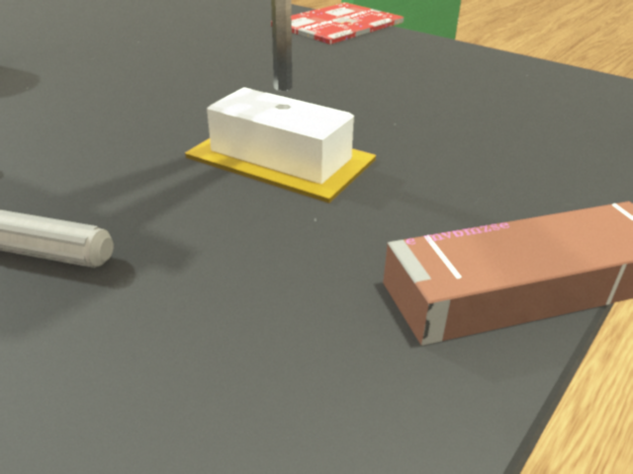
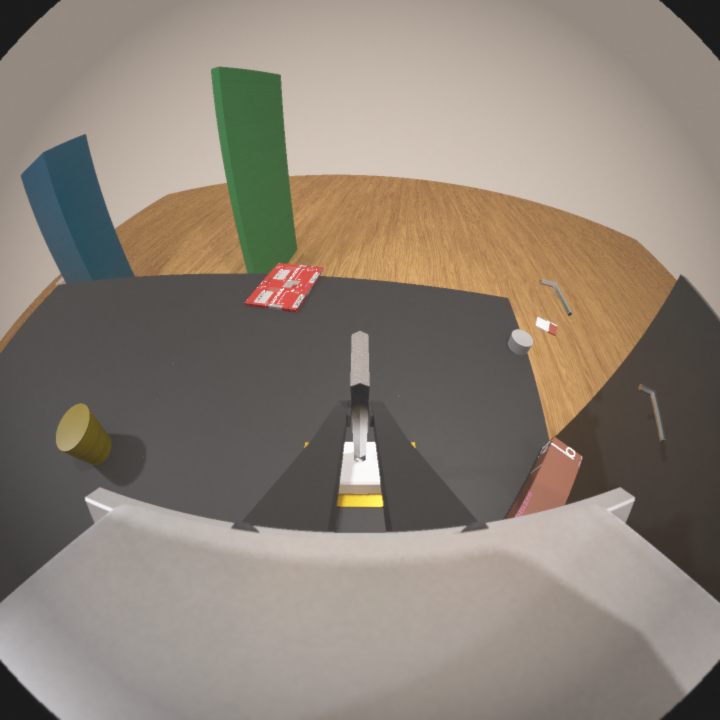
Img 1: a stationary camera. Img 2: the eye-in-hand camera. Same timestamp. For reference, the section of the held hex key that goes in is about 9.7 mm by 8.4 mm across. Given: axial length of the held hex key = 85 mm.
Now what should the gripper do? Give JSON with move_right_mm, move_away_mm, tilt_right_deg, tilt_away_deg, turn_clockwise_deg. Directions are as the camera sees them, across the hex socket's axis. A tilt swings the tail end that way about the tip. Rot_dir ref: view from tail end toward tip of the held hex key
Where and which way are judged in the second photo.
{"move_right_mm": 0.1, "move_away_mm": 0.0, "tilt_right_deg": 0, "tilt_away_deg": 0, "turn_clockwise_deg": 0}
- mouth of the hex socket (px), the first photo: (283, 106)
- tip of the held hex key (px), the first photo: (283, 88)
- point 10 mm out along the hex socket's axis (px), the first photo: (283, 88)
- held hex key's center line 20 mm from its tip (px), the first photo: (282, 50)
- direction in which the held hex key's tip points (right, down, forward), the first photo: [-0.01, 0.81, 0.58]
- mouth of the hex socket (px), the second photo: (360, 456)
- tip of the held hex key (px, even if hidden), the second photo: (359, 451)
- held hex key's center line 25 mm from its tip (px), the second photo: (359, 435)
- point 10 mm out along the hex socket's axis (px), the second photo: (360, 451)
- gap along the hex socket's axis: 10.1 mm
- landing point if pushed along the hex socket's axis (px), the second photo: (359, 456)
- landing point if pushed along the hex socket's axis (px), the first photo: (283, 106)
